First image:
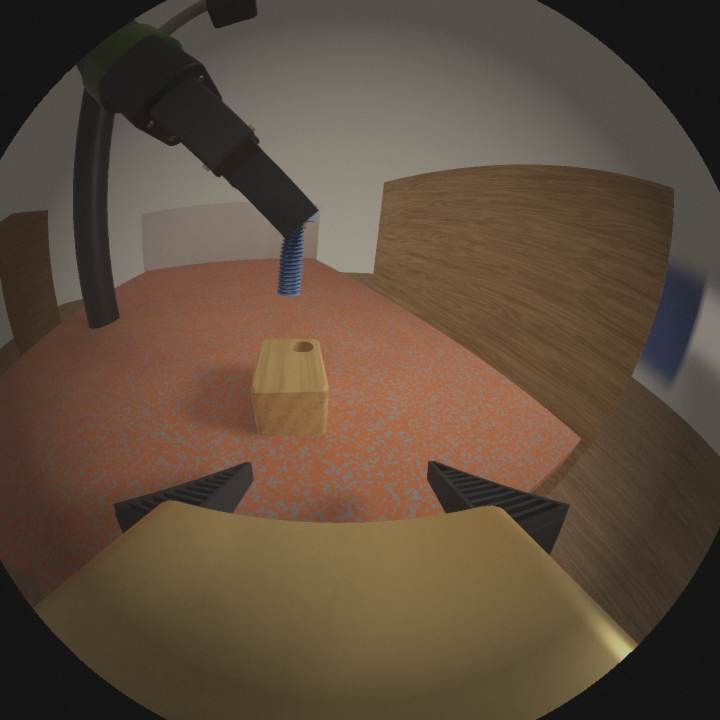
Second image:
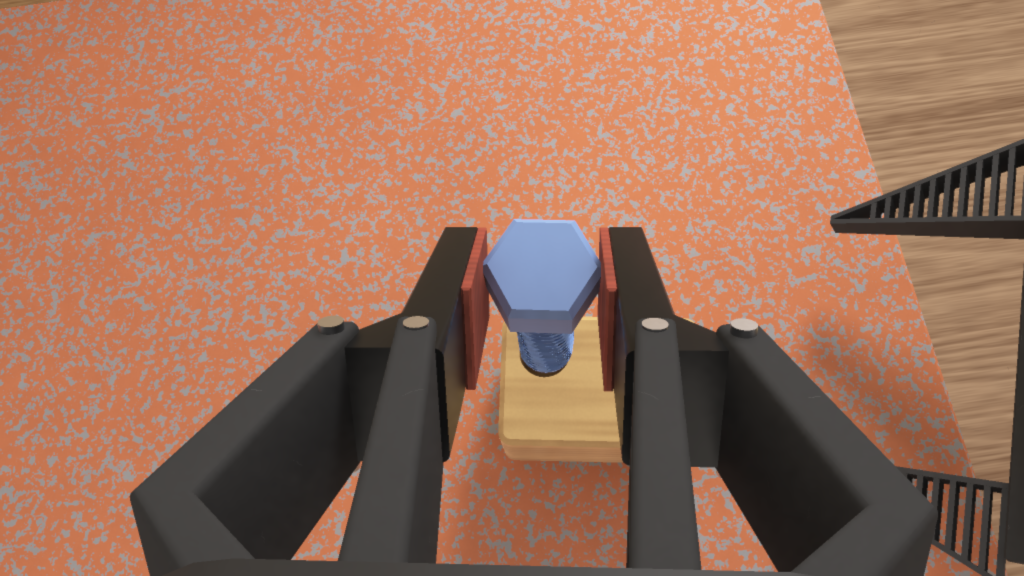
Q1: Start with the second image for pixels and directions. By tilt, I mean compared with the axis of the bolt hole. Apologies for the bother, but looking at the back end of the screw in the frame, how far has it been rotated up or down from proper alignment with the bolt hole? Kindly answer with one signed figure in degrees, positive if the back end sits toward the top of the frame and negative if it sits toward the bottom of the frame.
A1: +2.7°
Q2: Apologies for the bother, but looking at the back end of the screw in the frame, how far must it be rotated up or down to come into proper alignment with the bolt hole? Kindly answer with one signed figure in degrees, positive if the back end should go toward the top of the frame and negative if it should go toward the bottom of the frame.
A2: -2.7°
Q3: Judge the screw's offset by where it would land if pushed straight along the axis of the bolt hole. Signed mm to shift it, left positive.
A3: 1 mm
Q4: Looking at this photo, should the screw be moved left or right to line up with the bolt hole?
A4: It should be moved left.
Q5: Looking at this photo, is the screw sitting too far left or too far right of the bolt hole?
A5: It's sitting too far right.
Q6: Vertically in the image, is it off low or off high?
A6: Low
